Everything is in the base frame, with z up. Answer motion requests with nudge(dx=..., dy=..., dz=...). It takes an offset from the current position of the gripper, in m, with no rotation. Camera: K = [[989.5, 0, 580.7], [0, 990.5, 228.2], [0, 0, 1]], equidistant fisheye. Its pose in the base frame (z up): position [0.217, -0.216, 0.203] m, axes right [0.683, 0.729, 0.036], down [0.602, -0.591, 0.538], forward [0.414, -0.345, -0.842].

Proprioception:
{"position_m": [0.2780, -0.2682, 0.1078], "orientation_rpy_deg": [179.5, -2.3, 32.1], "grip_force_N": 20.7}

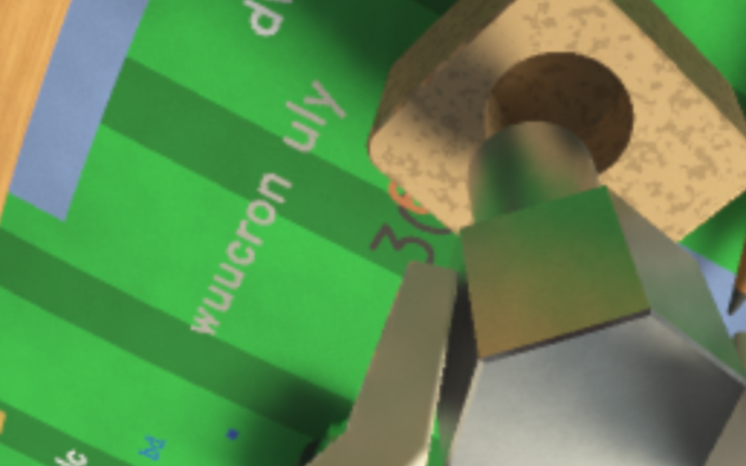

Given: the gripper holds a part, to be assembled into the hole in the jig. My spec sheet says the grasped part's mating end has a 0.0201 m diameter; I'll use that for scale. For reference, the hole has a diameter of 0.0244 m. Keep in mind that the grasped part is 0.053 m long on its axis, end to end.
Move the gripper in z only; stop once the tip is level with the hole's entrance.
nudge(dx=0.0000, dy=0.0000, dz=-0.0095)
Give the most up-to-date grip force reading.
20.7 N
